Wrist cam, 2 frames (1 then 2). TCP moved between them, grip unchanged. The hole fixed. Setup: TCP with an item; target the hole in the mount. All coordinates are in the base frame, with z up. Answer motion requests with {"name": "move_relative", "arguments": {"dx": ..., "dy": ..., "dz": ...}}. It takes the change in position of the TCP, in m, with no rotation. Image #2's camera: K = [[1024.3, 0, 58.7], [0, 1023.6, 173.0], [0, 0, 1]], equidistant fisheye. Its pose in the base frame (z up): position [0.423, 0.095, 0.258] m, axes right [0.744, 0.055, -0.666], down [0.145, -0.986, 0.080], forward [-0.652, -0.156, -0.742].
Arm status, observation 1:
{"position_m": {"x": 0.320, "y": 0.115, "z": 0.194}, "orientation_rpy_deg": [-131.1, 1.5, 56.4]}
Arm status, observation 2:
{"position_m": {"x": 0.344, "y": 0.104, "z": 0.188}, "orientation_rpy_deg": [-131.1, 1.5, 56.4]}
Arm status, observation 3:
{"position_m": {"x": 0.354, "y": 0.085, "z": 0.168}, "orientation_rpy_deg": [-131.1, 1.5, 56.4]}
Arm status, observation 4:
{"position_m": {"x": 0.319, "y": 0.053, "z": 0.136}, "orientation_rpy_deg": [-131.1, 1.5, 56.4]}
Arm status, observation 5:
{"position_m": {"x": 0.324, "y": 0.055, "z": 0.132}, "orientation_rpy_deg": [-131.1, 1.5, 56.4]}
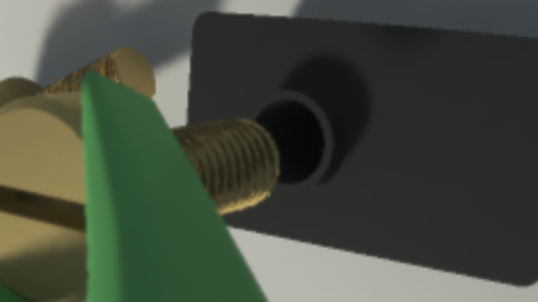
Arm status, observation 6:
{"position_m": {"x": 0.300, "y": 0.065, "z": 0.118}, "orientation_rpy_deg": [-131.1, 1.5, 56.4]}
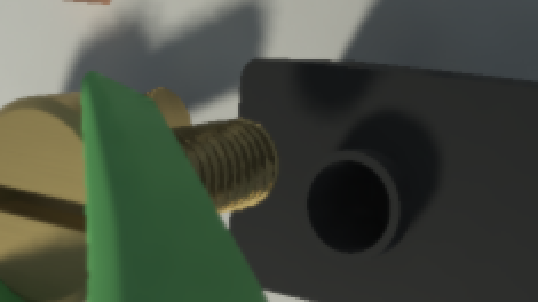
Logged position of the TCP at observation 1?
{"x": 0.320, "y": 0.115, "z": 0.194}

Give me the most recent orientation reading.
[-131.1, 1.5, 56.4]

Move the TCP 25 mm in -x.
{"name": "move_relative", "arguments": {"dx": -0.025, "dy": 0.000, "dz": 0.000}}
